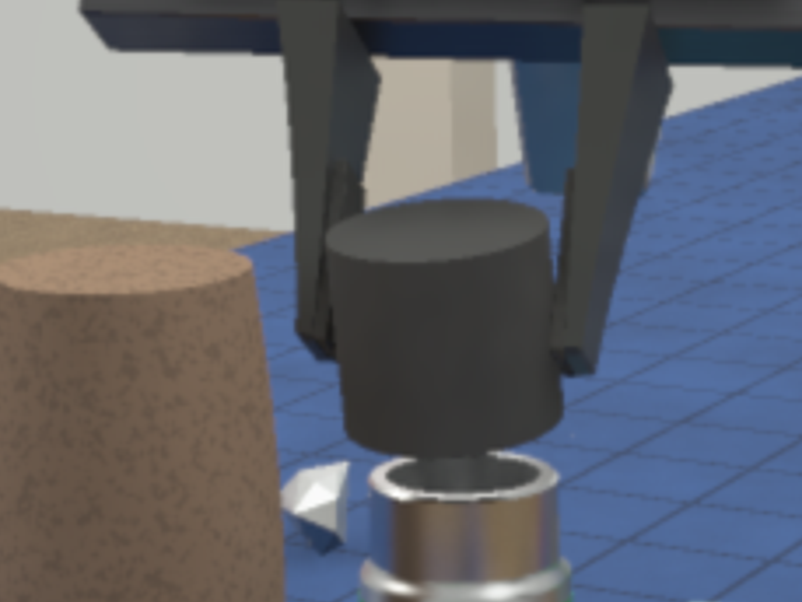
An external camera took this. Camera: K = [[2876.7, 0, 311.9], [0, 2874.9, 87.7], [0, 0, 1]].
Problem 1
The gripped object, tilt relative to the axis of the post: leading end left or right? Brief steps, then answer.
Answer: Leading end at (454, 420)
30 mm back along its center line: (437, 238)
If it were straight, that would be at (449, 233)
The difference has a component of 11.9 px left
At about 6.41 px/mm, that's 11.9 / 6.41 = 1.9 mm
Its back end leans asin(1.9 / 30) = 4° that way, so its leading end points right
Answer: Right

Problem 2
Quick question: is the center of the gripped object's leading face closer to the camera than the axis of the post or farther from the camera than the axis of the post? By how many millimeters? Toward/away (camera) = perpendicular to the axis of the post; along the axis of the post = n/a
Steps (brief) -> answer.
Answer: Leading end at (454, 420), post at (463, 473)
Gap along the axis ≈ 10.6 mm
Pushed straight on, it lands at (455, 485)
Its miss has a component of 11.3 px closer to the camera
Scale that way ≈ 1.64 px/mm
Offset = 11.3 / 1.64 = 6.9 mm
Answer: Closer, 6.9 mm

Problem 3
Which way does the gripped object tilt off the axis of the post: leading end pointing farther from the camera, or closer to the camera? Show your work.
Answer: If it were straight, the gripped object would be seen about 76° from end-on
It's seen about 70° from end-on
Its back end leans 76 - 70 = 6° closer to the camera, so its leading end points farther from the camera
Answer: Farther
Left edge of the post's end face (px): (371, 475)
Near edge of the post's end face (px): (463, 498)
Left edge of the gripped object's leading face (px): (344, 428)
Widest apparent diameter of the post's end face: 182 px
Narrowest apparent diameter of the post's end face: 47 px
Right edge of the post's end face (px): (554, 472)
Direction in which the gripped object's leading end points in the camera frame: [0.10, 0.97, 0.22]
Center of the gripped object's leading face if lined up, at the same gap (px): (461, 409)
